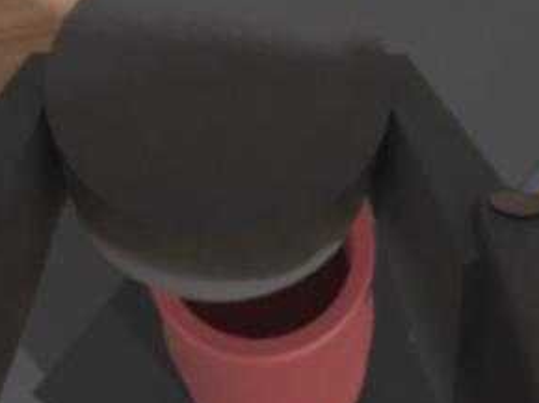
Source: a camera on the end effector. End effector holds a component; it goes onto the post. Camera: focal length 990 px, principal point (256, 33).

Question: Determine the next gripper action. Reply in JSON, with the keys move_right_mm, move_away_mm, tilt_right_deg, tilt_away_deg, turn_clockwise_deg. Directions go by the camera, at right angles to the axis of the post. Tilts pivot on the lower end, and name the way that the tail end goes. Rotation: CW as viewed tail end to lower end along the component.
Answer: {"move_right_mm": 3.4, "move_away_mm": -3.6, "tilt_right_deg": -5, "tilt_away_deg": -2, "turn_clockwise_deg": 0}
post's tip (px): (258, 243)
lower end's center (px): (219, 153)
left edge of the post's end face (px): (149, 263)
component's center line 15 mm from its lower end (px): (219, 97)
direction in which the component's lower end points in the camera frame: [-0.03, 0.56, 0.83]
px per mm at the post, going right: 6.4
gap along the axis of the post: 27.3 mm
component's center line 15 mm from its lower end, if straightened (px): (208, 102)
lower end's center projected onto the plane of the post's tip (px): (233, 225)
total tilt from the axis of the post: 5°
